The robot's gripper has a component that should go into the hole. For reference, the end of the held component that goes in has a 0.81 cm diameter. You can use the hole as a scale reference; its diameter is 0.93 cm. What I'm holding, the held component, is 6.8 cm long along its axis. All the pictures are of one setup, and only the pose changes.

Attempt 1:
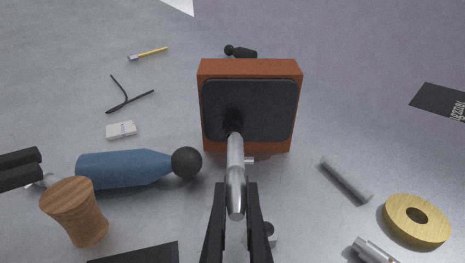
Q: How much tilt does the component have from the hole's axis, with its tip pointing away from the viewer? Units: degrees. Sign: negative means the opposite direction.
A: 0.1
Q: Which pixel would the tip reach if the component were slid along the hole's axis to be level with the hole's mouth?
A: (235, 135)
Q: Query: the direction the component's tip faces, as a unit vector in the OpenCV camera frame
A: [0.00, -0.60, 0.80]

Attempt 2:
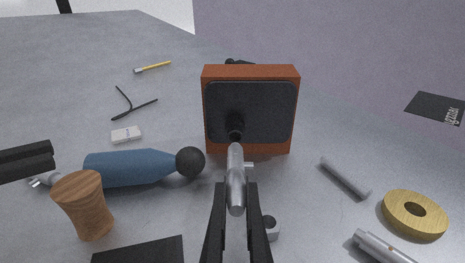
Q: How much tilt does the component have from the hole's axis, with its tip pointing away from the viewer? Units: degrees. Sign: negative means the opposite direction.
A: 7.4
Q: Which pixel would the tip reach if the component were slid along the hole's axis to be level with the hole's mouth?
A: (235, 141)
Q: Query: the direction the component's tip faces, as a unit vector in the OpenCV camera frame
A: [0.00, -0.42, 0.91]

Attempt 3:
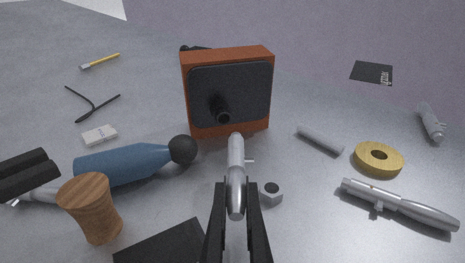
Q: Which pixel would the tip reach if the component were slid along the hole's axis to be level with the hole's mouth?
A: (227, 118)
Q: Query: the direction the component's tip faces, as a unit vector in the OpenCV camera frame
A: [0.01, -0.60, 0.80]

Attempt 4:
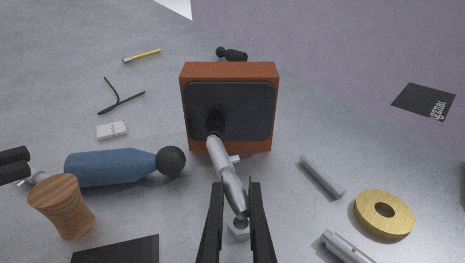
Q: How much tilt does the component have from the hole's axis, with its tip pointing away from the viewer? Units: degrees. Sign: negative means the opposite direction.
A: 3.8
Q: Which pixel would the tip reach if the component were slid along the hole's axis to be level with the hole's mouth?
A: (212, 130)
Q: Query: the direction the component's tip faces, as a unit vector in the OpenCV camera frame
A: [-0.32, -0.55, 0.77]
